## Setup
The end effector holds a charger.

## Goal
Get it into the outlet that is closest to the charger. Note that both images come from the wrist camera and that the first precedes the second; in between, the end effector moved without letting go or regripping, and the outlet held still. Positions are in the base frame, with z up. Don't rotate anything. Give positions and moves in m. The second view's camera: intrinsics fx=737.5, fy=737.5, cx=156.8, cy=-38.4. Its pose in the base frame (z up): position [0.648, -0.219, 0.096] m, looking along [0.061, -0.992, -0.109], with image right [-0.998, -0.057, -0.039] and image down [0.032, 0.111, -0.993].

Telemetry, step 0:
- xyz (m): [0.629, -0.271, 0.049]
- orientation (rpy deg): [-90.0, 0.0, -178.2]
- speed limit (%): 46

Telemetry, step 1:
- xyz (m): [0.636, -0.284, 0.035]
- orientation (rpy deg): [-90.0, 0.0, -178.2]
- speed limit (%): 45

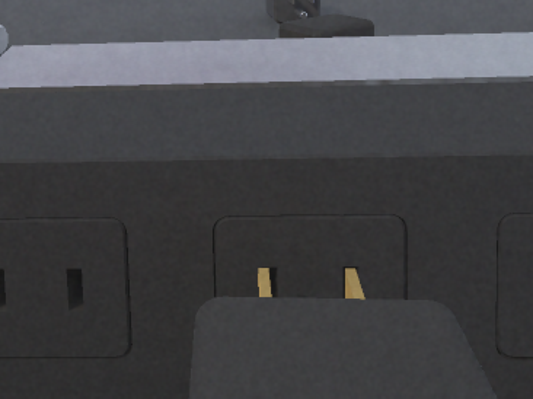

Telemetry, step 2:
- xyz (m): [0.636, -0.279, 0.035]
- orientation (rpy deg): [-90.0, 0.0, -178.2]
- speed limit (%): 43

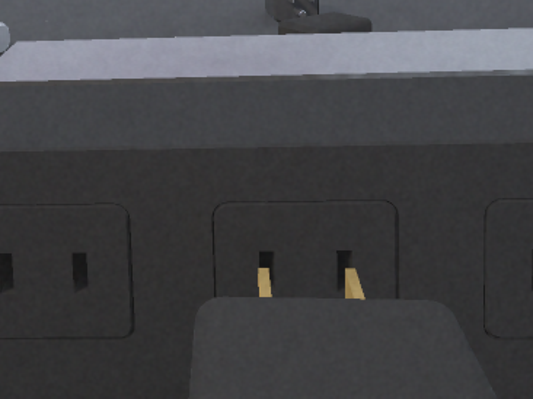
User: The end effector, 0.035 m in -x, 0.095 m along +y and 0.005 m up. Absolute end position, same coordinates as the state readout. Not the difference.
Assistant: [0.601, -0.184, 0.040]
